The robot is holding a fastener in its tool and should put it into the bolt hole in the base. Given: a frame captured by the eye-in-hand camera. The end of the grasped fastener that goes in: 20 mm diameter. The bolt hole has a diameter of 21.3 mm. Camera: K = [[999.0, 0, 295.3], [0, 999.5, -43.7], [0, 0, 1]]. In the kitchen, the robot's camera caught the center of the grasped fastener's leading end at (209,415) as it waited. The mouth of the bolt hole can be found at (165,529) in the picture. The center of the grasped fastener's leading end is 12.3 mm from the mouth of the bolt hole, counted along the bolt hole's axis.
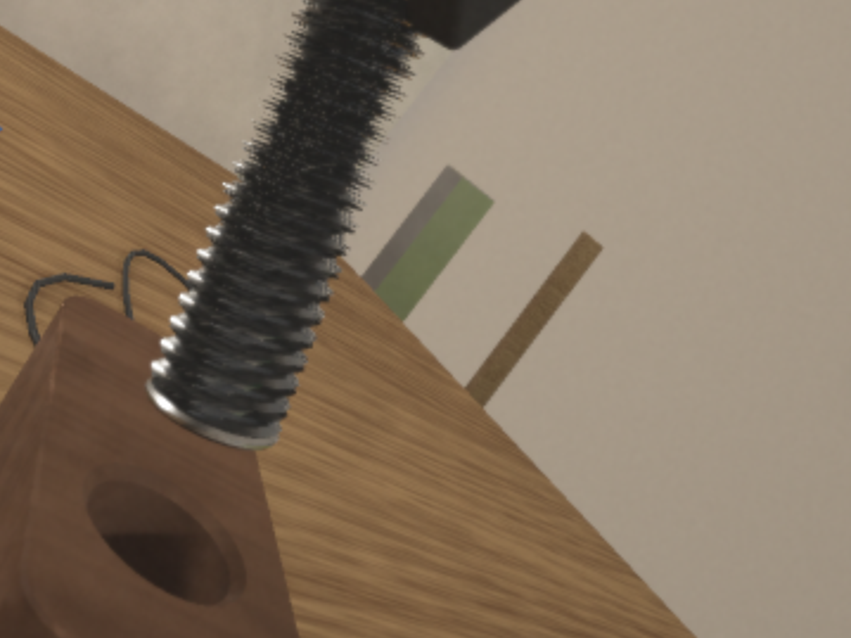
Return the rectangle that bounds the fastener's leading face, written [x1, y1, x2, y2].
[147, 383, 271, 450]
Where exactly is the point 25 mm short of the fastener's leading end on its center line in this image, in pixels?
(278,238)
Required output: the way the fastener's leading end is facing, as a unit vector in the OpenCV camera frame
[-0.37, 0.92, -0.13]
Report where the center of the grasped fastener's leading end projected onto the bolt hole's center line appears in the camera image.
(216,445)
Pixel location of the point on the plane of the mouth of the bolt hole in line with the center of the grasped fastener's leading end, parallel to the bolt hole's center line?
(160,495)
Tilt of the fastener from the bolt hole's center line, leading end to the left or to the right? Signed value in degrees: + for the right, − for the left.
10
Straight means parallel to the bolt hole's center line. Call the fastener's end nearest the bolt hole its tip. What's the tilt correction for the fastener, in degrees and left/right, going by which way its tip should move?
10° left
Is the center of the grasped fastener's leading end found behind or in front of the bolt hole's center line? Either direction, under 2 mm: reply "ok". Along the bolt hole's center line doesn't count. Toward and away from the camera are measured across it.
Behind
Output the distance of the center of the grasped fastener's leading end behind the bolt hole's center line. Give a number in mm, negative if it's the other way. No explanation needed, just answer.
7
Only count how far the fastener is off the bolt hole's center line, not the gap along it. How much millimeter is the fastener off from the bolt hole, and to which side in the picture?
3 mm to the left
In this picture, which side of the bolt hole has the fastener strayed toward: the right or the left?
It has strayed toward the left.
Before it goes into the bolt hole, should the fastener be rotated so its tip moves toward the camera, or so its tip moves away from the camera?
It should be rotated so its tip moves away from the camera.
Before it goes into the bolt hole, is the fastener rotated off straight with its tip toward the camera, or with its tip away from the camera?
It's rotated with its tip toward the camera.
